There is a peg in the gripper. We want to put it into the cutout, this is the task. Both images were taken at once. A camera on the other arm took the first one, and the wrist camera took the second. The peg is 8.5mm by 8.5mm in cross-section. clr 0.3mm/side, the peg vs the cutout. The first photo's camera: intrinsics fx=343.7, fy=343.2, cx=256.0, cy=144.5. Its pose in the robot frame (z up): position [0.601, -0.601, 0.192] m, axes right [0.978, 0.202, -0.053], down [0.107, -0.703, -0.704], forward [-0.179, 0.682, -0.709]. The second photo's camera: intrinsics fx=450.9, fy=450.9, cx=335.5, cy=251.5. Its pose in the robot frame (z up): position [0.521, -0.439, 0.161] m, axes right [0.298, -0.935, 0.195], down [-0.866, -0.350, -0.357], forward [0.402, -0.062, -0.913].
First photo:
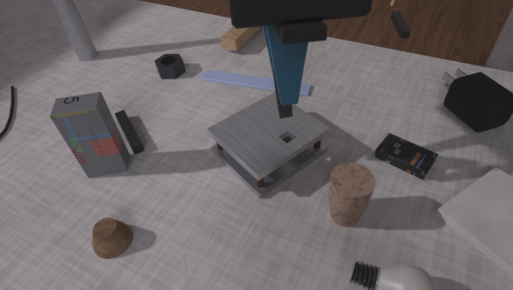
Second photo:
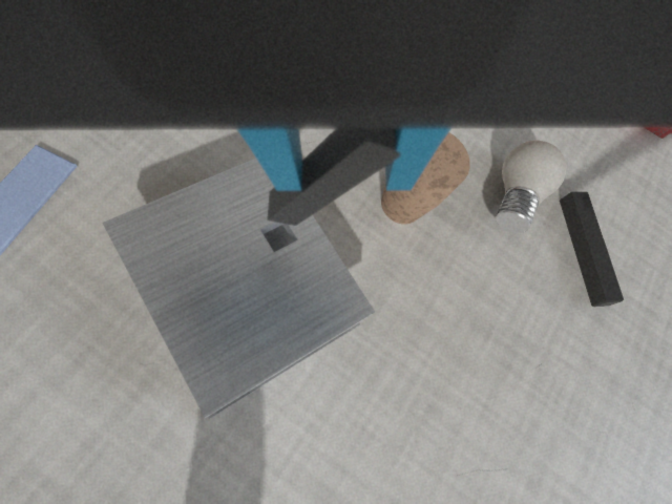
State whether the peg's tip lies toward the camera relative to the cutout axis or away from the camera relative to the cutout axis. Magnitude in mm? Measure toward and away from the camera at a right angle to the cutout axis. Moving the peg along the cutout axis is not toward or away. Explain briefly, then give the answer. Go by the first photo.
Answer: The first photo: lower end at (285, 112), cutout at (287, 136)
The second photo: lower end at (281, 209), cutout at (279, 234)
Let g be the gap along the axis, d the offset away from the first photo's camera, and s the offset to the right in the first photo
s ≈ -1.6 mm
In the first photo it looks 15.9 mm out along the axis: 0.72 g + 0.69 d = 15.9
In the second photo it looks -0.7 mm across the axis (right is positive): -1.0 d + 0.04 s = -0.7
Solving: g = 21.5 mm, d = 0.6 mm
Answer: Away, 0.6 mm
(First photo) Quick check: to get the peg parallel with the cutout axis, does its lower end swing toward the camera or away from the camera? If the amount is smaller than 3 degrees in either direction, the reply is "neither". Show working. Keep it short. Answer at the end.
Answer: If it were straight, the peg would be seen about 50° from end-on
It's seen about 32° from end-on
Its upper end leans 50 - 32 = 18° toward the camera, so its lower end points away from the camera
Answer: Toward
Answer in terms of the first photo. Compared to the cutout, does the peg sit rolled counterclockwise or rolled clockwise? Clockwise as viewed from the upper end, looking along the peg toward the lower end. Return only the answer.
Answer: Clockwise
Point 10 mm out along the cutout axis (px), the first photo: (287, 126)
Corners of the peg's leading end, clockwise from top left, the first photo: (278, 109), (289, 107), (291, 116), (280, 118)
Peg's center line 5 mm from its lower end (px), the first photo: (284, 108)
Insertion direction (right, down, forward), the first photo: [0.05, 0.70, 0.71]
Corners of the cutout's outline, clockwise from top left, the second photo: (260, 229), (284, 217), (298, 240), (274, 252)
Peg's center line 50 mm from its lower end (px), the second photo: (381, 130)
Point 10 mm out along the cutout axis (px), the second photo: (281, 222)
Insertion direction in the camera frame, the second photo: [-0.19, 0.36, 0.91]
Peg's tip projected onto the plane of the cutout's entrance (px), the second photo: (276, 238)
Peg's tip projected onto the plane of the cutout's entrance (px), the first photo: (284, 136)
